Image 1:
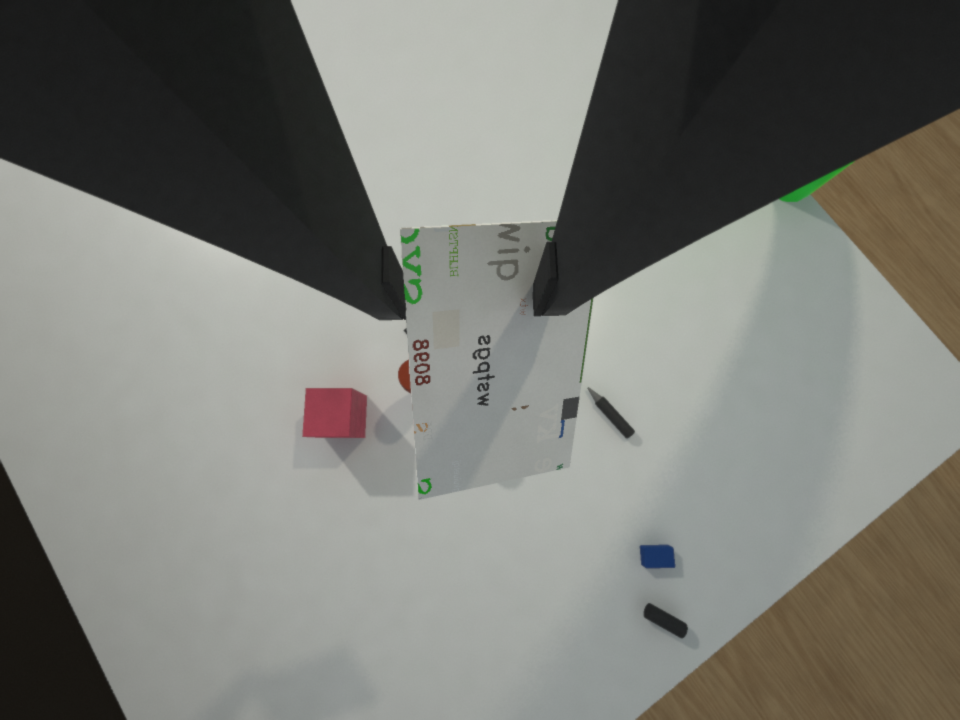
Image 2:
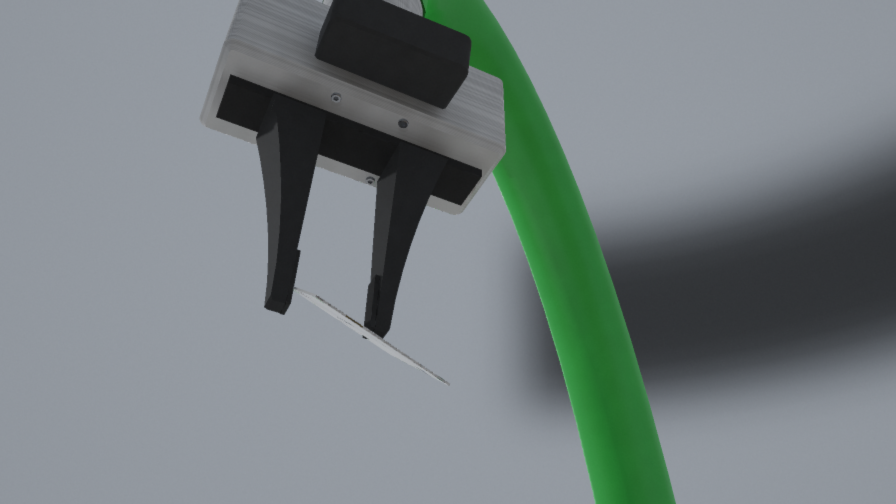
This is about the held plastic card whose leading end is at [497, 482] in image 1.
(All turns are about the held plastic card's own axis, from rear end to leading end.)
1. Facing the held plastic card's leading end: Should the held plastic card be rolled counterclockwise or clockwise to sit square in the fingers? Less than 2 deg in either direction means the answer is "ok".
Counterclockwise
